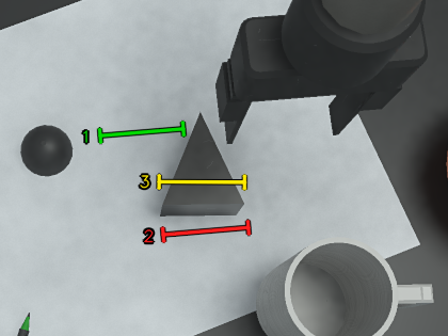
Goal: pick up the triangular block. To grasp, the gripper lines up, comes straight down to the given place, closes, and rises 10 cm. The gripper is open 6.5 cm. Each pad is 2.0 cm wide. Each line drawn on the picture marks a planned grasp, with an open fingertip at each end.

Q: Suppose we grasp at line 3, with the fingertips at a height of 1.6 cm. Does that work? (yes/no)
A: yes
